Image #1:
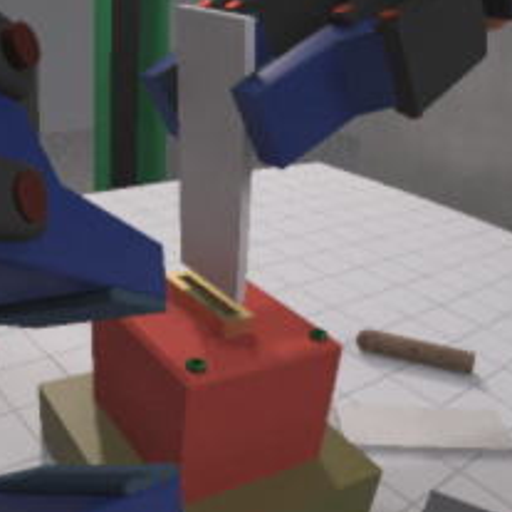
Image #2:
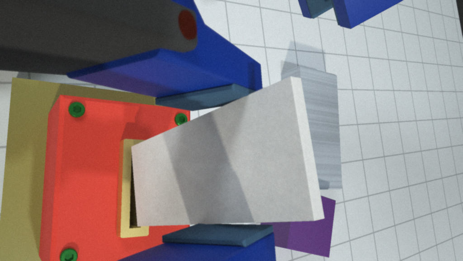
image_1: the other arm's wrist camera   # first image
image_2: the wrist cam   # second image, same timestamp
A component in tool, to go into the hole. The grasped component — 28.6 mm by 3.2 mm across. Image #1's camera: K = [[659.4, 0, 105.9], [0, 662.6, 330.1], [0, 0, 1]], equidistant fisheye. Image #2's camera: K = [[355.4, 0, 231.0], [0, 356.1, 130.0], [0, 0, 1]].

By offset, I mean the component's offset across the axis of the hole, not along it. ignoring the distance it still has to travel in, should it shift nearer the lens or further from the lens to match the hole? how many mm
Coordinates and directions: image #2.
further from the lens, 1 mm
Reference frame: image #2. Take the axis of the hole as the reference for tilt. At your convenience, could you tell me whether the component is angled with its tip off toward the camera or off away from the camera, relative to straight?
Toward
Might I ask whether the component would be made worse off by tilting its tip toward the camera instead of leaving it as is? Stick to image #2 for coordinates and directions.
Yes
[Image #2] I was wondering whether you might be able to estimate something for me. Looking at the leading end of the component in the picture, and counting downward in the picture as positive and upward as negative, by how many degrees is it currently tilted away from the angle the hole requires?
+5°
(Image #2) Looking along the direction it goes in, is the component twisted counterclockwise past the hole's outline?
Yes.
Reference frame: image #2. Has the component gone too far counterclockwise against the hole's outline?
Yes
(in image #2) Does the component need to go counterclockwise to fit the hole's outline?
No
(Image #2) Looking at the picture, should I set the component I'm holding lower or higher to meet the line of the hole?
lower
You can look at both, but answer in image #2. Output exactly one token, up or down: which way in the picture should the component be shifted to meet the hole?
down
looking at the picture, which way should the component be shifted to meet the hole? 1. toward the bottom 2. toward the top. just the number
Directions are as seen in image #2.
1
